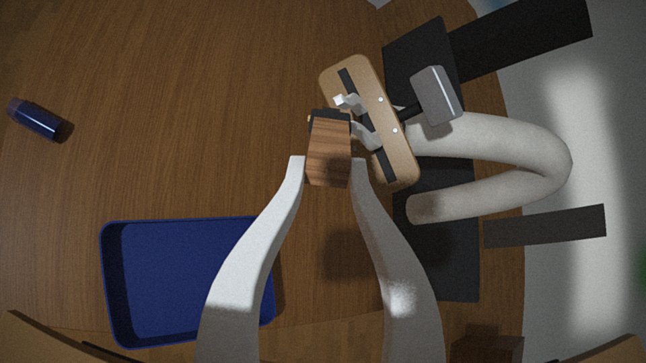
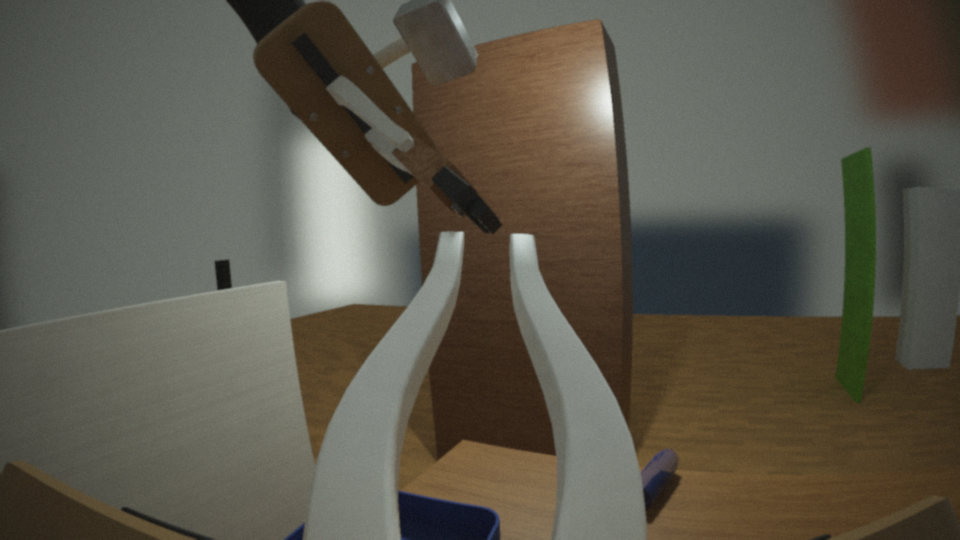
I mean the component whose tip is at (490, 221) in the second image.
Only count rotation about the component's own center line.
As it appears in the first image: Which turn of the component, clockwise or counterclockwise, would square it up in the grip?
Counterclockwise
